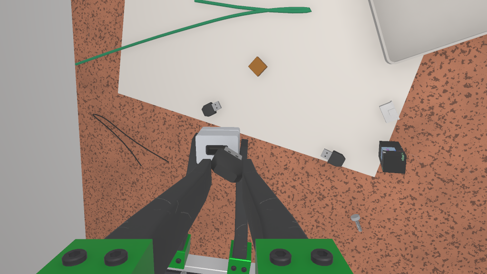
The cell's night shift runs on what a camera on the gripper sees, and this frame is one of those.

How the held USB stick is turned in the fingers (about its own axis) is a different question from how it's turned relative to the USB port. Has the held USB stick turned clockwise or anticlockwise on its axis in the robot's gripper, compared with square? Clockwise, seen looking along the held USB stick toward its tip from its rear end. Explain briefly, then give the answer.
Across its tip, its midline runs from [224, 149] to [240, 158]
Square in the fingers, that would run from [222, 153] to [241, 154]
So it's rolled about 31° clockwise
Answer: clockwise

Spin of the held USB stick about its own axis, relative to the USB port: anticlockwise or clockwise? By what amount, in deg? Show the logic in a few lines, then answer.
Across its tip, its midline runs from [224, 149] to [240, 158]
Matched to the USB port, that would run from [222, 153] to [241, 154]
So it's rolled about 31° clockwise
Answer: clockwise, 31°

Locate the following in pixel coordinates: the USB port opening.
[216, 150]

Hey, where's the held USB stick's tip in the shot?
[232, 153]

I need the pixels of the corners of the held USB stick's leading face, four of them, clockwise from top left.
[226, 146], [242, 156], [238, 161], [222, 151]

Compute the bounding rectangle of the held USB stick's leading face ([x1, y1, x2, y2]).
[222, 146, 242, 161]

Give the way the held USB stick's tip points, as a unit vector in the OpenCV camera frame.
[0.08, -0.27, 0.96]

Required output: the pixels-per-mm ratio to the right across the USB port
1.6

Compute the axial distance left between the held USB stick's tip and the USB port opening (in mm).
1.4 mm

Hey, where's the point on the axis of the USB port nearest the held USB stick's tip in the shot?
[216, 150]

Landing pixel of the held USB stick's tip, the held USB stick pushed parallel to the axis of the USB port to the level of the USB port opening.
[232, 153]

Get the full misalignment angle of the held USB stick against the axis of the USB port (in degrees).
3°
